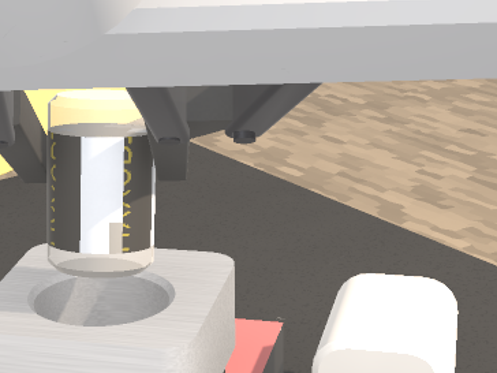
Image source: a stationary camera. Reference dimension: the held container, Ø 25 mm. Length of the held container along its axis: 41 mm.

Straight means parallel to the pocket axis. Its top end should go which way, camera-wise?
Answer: Toward the camera.
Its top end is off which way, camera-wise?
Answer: Away from the camera.
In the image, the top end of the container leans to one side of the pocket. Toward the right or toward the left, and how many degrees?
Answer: Toward the right, 4°
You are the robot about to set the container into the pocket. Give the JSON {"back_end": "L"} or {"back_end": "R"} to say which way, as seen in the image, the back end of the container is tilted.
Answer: {"back_end": "R"}
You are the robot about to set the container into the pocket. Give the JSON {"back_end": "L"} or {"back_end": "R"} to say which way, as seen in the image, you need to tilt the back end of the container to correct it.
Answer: {"back_end": "L"}
